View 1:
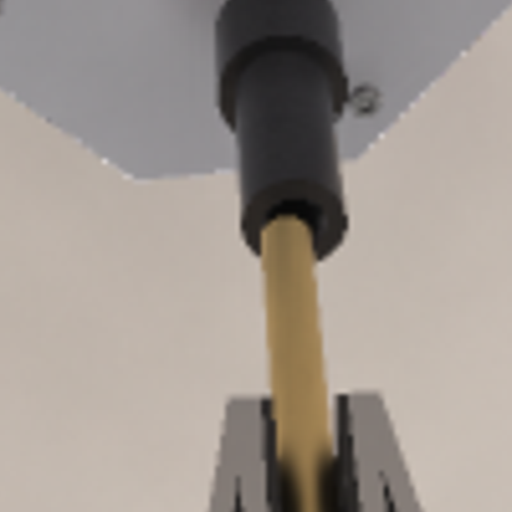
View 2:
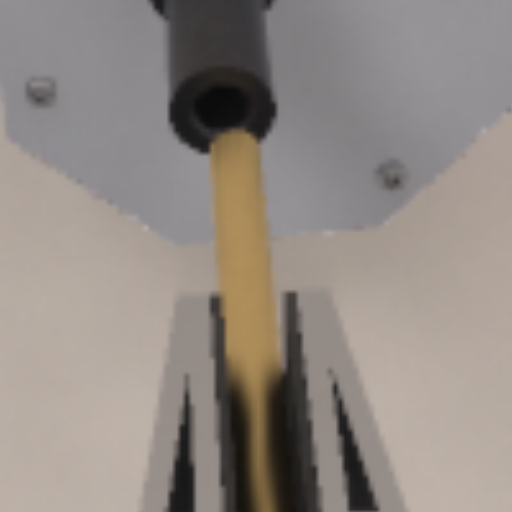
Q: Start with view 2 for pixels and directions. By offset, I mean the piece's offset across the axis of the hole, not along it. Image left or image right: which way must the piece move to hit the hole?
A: Image left
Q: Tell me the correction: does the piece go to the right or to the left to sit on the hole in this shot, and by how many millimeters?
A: To the left, 1.0 millimeters
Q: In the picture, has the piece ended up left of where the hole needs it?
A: No
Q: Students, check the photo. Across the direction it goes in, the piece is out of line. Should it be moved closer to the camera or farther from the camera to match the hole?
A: Closer
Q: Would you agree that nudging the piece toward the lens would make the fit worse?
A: No
